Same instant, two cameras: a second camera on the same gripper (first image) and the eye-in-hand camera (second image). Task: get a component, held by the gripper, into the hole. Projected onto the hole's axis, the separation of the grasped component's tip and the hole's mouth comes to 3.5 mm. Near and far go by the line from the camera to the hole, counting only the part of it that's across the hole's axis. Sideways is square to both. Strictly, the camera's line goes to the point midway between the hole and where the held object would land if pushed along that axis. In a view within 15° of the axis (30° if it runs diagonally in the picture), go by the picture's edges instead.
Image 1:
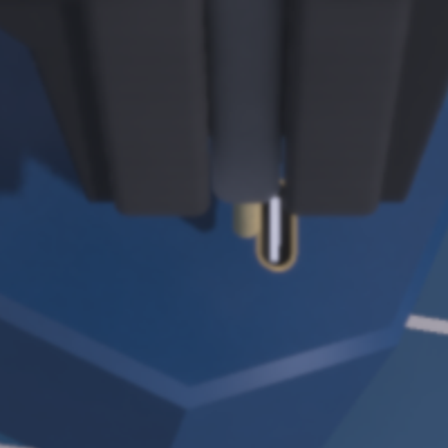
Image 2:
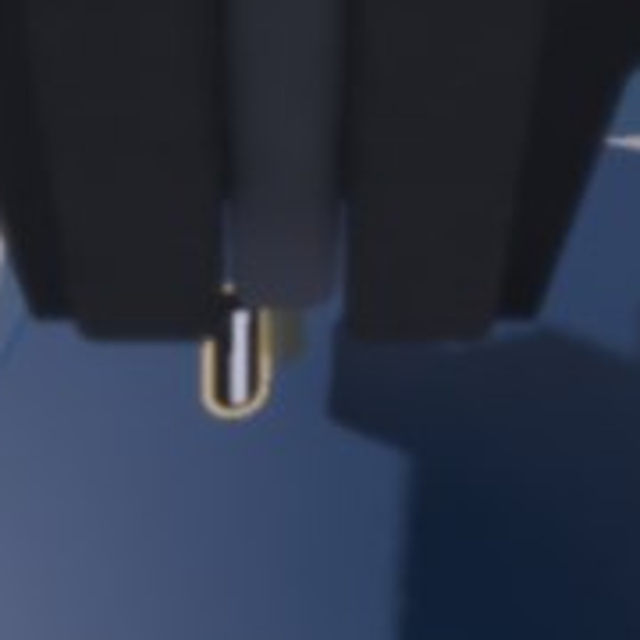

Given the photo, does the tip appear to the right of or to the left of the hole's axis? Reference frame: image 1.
Left
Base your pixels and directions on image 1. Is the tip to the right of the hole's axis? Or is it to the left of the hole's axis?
Left
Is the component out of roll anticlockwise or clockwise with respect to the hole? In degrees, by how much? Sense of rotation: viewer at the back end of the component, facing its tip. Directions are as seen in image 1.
0°
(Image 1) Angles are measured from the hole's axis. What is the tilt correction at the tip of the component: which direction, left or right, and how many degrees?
Left, 12°
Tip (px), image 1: (246, 200)
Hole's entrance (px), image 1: (276, 224)
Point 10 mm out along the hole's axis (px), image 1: (301, 167)
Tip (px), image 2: (284, 305)
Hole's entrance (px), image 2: (236, 349)
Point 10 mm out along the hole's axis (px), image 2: (197, 237)
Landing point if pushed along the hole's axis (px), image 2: (295, 343)
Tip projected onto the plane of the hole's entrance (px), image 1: (239, 219)
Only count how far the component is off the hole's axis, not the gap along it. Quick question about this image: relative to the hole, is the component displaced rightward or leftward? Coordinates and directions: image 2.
It's displaced rightward.
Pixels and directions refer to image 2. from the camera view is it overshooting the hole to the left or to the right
to the right
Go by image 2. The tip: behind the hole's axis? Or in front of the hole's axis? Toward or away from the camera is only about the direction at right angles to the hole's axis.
In front
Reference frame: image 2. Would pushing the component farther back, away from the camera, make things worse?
No
